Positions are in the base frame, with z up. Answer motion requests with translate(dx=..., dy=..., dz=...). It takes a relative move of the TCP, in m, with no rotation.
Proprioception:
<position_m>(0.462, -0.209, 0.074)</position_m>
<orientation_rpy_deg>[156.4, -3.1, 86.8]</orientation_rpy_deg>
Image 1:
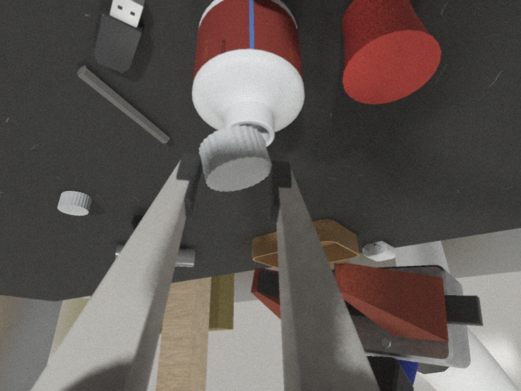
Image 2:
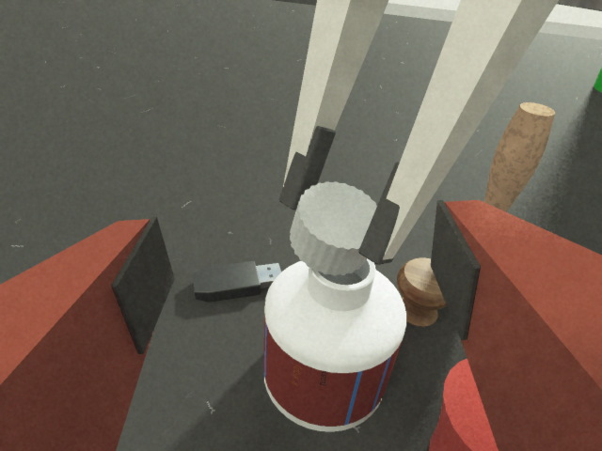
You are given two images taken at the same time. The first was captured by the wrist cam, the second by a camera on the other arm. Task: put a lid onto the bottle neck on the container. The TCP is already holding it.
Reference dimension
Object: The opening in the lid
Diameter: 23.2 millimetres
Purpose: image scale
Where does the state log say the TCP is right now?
(0.462, -0.209, 0.074)

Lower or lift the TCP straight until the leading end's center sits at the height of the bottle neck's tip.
translate(dx=0.000, dy=0.000, dz=-0.005)

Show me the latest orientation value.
[156.4, -3.1, 86.8]

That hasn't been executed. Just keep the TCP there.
translate(dx=0.000, dy=0.000, dz=0.000)
